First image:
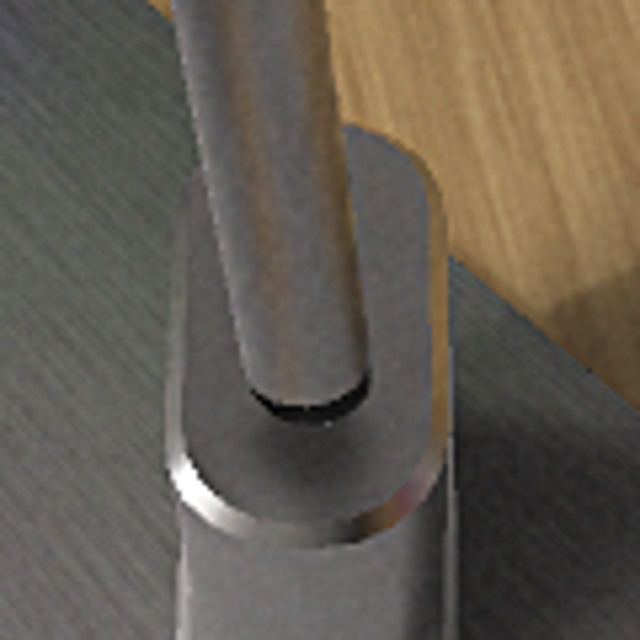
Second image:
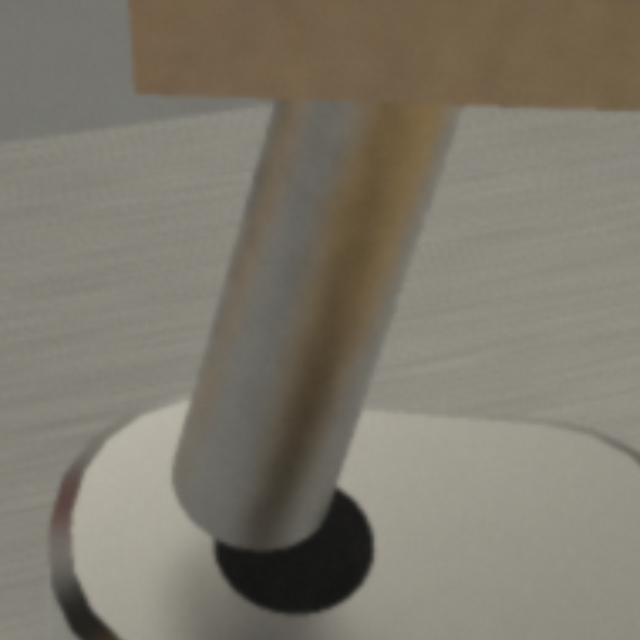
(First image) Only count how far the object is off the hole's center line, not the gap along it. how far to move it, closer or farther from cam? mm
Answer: farther, 3 mm
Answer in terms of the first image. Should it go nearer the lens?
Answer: No
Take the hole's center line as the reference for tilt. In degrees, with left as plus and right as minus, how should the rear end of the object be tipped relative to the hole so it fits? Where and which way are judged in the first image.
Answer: -4°
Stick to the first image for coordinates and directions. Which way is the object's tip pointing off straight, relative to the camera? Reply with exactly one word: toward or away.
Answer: toward
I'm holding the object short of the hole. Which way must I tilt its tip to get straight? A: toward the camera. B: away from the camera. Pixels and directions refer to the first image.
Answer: B
